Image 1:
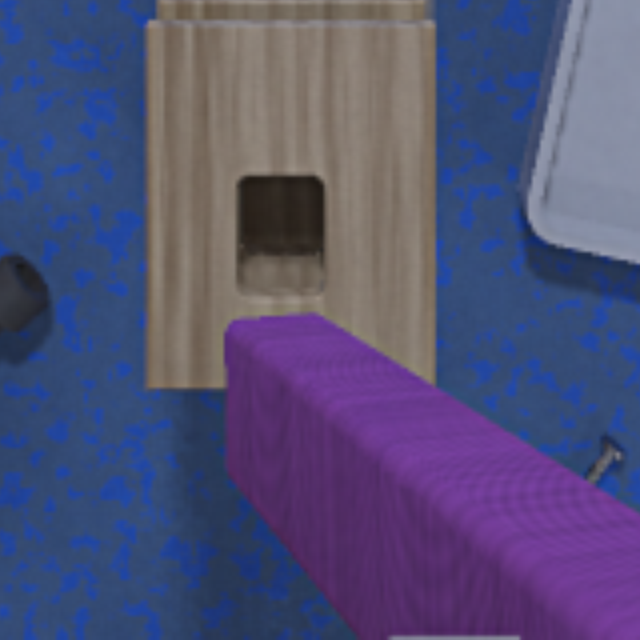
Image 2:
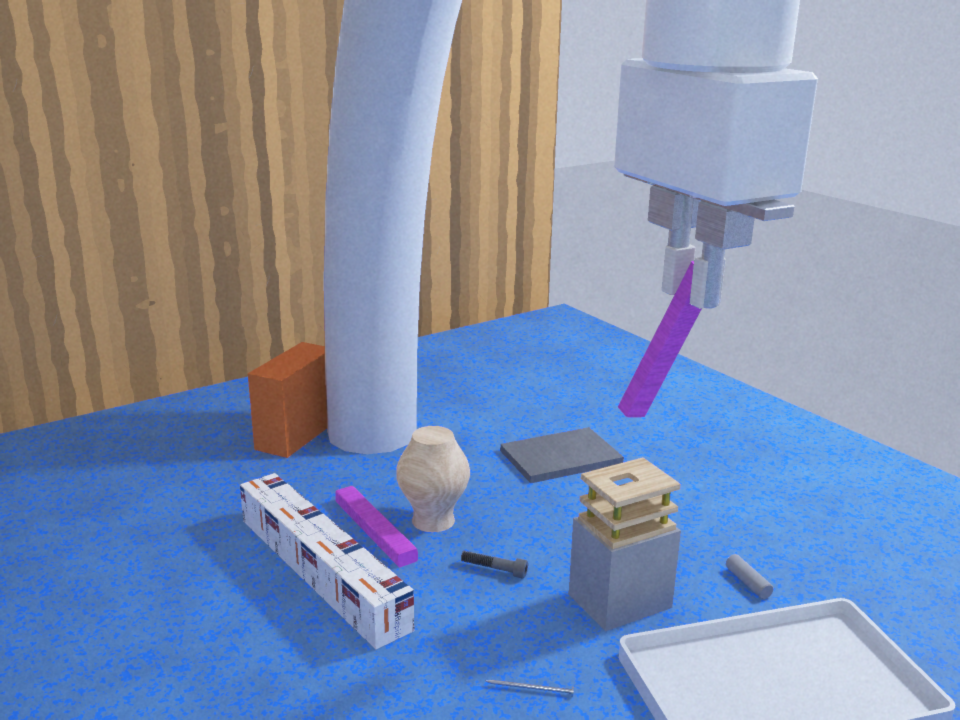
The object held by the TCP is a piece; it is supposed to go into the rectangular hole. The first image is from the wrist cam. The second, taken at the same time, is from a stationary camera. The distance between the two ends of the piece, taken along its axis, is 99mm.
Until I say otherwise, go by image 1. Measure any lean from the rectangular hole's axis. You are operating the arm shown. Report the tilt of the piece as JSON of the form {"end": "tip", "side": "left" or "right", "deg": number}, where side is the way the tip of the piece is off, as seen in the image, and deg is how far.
{"end": "tip", "side": "left", "deg": 14}

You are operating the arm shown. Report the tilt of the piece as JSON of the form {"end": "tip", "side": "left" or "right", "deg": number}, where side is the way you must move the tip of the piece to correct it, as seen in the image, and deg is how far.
{"end": "tip", "side": "right", "deg": 14}

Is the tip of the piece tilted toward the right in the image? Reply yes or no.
no

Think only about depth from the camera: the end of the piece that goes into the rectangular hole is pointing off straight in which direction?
Away from the camera

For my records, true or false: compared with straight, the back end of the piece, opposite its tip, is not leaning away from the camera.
True

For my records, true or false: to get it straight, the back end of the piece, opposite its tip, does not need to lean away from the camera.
False
